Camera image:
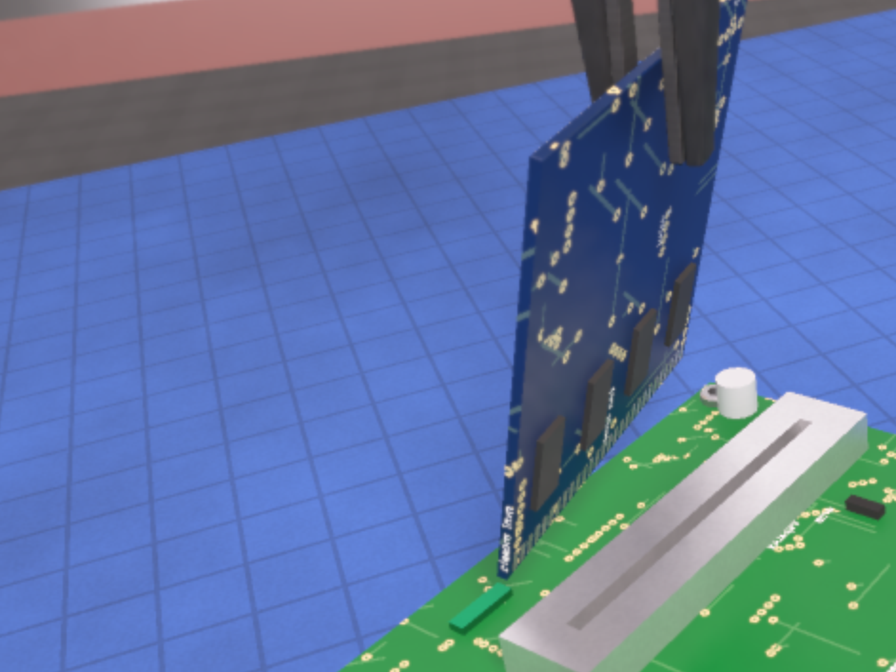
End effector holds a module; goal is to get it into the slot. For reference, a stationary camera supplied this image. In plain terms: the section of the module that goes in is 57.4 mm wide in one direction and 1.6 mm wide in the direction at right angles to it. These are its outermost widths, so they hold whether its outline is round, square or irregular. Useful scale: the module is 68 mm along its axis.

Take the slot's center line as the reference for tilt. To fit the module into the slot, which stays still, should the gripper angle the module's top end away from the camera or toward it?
Angle the top end 13 degrees away from the camera.

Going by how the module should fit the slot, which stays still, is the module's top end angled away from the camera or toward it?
The top end is angled 13 degrees toward the camera.

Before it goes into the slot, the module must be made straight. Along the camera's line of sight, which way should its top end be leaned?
Away from the camera

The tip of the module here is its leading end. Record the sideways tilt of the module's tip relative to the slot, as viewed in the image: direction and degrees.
Left, 12°

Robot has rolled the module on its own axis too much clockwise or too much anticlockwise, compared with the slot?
anticlockwise

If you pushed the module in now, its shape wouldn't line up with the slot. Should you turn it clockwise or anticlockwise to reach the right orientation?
Turn it clockwise.

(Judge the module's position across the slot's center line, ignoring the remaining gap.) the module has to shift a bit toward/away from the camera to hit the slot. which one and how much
toward, 12.5 mm

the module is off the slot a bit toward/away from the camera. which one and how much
away, 12.5 mm

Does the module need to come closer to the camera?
Yes.

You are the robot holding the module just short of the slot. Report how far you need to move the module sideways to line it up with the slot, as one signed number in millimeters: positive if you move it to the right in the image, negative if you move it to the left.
+14.1 mm

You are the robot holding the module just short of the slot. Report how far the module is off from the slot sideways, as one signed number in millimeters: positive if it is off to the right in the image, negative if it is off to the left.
-14.1 mm
